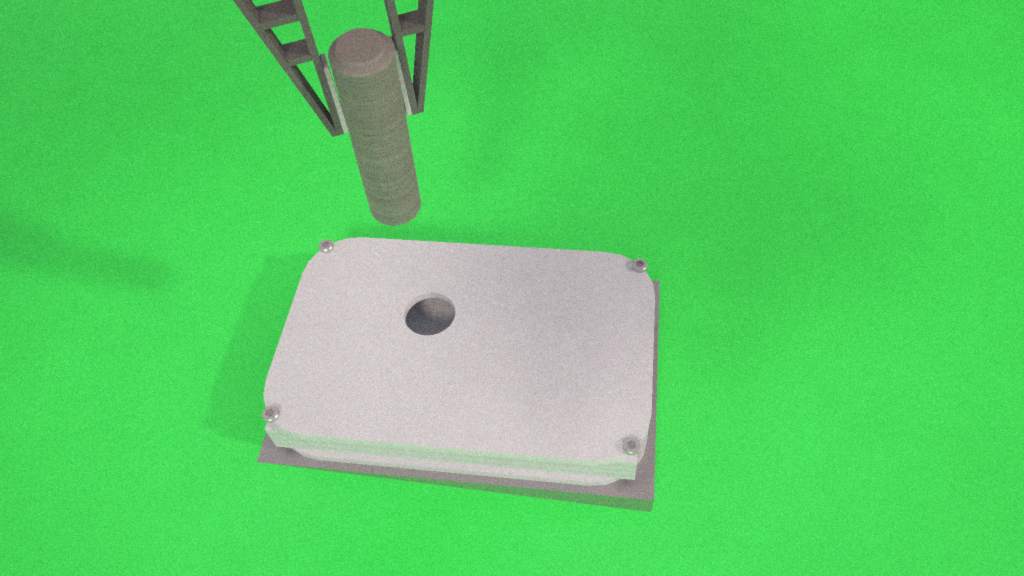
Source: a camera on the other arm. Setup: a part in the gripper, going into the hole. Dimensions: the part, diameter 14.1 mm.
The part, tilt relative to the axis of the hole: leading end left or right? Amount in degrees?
1° left

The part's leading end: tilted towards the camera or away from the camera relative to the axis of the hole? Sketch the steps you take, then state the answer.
If it were straight, the part would be seen about 43° from end-on
It's seen about 36° from end-on
Its back end leans 43 - 36 = 7° towards the camera, so its leading end points away from the camera
Final answer: away

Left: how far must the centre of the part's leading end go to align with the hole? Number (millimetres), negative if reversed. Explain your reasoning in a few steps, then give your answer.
Leading end at (396, 208), hole at (429, 313)
Gap along the axis ≈ 52.2 mm
Pushed straight in, it lands at (424, 314)
Its miss has a component of 5.7 px left
Scale that way ≈ 3.08 px/mm
Offset = 5.7 / 3.08 = 1.9 mm
Final answer: -1.9
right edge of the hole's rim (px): (454, 307)
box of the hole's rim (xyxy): [404, 292, 455, 335]
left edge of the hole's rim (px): (404, 320)
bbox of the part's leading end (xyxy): [378, 193, 414, 223]
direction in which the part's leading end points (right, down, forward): [0.01, 0.49, 0.87]
